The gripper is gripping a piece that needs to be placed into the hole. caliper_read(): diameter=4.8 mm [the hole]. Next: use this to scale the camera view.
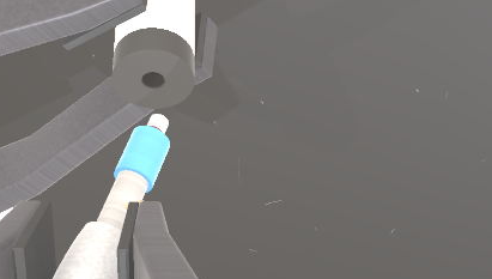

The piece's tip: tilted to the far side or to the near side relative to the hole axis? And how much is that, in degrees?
2.4° to the near side
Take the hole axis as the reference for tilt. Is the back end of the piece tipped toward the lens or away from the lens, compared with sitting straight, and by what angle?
Away from the lens, 2.4°
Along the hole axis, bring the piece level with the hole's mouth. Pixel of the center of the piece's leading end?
(161, 87)
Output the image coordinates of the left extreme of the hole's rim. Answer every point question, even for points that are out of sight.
(142, 80)
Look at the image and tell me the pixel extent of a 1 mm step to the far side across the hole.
3.2
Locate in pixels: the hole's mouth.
(153, 80)
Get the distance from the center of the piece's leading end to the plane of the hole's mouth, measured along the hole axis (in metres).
0.0097
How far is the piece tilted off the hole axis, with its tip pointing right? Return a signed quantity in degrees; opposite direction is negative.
+17.9
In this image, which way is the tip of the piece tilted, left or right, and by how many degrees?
Right, 17.9 degrees
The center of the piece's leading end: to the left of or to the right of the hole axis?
right
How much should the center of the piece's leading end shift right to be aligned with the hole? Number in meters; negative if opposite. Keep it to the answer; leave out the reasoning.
-0.0018
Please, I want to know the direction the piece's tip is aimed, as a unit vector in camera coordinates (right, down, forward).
[0.31, -0.84, 0.44]
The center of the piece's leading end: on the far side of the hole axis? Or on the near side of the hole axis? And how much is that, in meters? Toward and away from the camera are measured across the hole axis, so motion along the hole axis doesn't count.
0.0019 m to the far side
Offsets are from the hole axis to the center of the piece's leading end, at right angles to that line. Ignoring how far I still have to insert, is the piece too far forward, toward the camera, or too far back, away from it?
It's too far back.
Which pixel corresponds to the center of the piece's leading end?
(159, 120)
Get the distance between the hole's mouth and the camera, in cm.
15.9 cm
